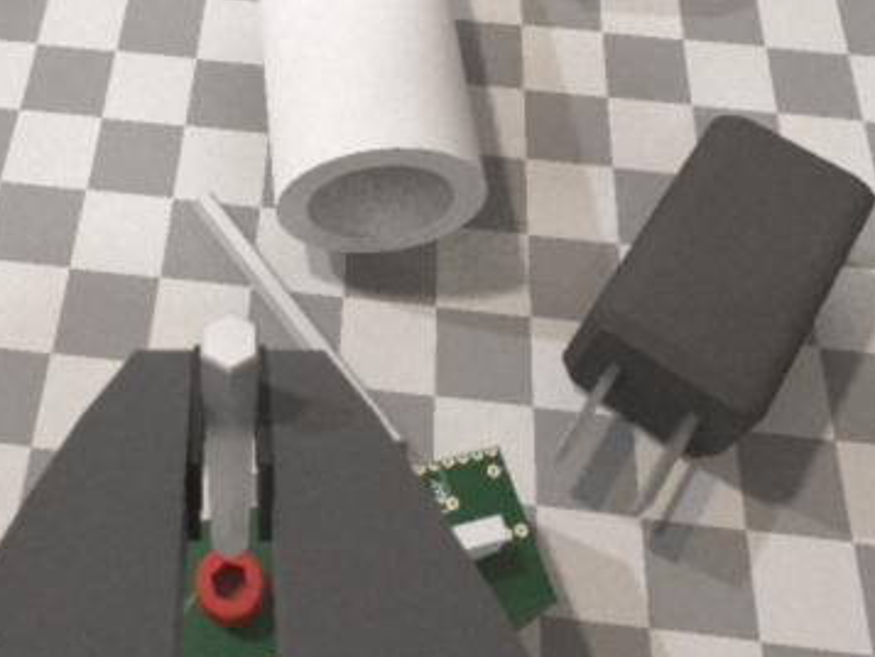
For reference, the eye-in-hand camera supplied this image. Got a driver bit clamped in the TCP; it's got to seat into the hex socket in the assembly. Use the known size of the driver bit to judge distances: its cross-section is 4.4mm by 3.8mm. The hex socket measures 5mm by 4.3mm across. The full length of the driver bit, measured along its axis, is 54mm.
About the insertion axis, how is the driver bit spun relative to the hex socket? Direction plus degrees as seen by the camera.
CW 13.9°
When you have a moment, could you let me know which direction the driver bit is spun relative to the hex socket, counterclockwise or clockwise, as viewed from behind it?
Clockwise
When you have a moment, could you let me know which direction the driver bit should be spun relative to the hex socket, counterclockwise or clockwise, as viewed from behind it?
Counterclockwise
